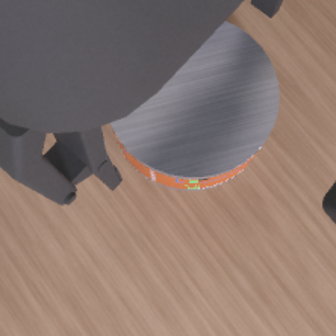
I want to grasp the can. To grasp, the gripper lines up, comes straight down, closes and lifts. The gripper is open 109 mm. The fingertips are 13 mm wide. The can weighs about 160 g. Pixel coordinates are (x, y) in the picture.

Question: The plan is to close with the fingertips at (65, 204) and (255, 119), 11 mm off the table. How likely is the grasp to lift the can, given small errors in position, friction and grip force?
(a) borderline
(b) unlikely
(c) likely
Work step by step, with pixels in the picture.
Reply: Way in: a finger hits the can at (258, 92).
Answer: b
